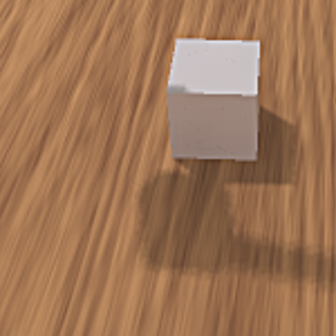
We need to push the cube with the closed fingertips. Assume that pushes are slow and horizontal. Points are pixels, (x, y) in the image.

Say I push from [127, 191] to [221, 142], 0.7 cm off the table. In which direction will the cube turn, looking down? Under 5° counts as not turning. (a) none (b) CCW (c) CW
b
